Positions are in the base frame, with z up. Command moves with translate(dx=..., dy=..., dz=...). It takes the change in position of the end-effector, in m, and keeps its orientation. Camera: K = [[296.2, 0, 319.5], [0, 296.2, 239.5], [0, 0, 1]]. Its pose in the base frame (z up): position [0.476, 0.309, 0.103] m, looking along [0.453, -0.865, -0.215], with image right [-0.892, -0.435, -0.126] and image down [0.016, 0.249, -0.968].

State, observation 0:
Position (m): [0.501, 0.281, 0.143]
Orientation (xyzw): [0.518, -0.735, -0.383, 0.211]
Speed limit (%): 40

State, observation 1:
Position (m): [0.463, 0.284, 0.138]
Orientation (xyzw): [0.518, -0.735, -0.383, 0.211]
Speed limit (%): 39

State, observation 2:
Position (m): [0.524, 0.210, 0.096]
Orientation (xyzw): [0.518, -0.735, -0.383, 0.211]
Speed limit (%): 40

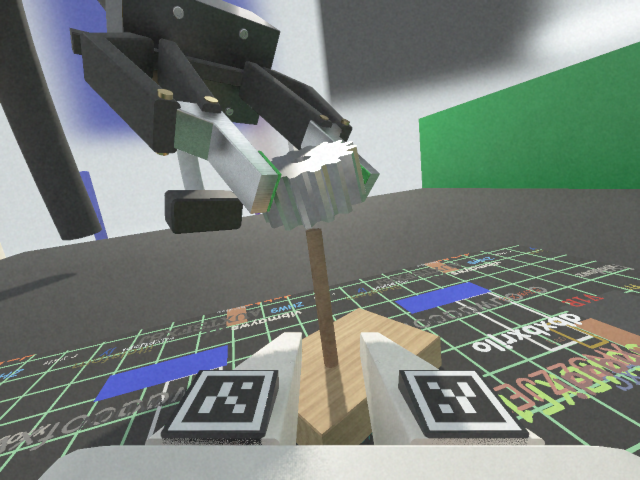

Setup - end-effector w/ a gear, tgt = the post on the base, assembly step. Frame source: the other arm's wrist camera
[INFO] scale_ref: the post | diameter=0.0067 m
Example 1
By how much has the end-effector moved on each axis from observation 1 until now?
[0.061, -0.074, -0.042]
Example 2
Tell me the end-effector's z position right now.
0.096 m
